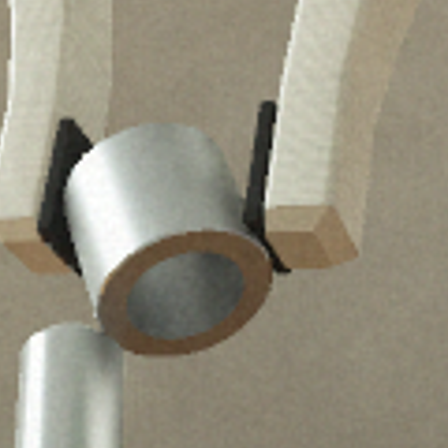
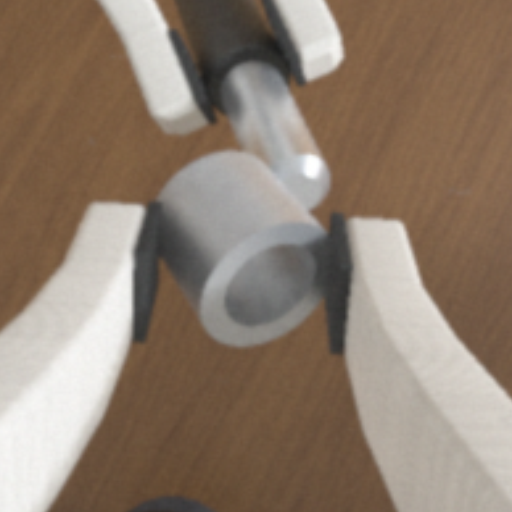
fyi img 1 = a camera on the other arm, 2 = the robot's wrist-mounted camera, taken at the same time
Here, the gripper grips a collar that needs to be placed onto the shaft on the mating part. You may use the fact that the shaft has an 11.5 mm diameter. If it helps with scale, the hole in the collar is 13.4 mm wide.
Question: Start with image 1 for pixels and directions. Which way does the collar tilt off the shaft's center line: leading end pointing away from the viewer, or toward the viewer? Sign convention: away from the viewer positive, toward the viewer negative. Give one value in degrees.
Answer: -5
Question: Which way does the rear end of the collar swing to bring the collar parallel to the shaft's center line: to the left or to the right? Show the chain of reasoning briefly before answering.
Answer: Leading end at (185, 296)
10 mm back along its center line: (162, 235)
If it were straight, that would be at (184, 228)
The difference has a component of 20.9 px to the left
At about 8.75 px/mm, that's 20.9 / 8.75 = 2.4 mm
Its rear end leans asin(2.4 / 10) = 14° that way, so its leading end points to the right
Answer: right
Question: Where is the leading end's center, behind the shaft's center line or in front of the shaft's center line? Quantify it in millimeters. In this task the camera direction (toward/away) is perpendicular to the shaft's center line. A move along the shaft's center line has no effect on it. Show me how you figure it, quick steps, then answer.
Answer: Image 1: leading end at (185, 296), shaft at (73, 343)
Image 2: leading end at (213, 209), shaft at (297, 194)
Let g be the gap along the axis, d the offset away from image 1's camera, and s the offset to the right in image 1
s ≈ 12.4 mm
In image 1 it looks 5.6 mm out along the axis: 0.8 g - 0.6 d + 0.03 s = 5.6
In image 2 it looks -2.8 mm out along the axis: 0.64 g + 0.77 d - 0.04 s = -2.8
Solving: g = 2.6 mm, d = -5.2 mm
Answer: in front, 5.2 mm
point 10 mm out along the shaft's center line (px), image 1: (75, 274)
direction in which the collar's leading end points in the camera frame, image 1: [0.22, 0.74, -0.64]
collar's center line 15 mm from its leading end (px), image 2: (260, 272)
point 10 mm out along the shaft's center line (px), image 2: (315, 235)
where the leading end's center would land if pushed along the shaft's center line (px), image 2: (209, 198)
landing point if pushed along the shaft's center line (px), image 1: (186, 315)
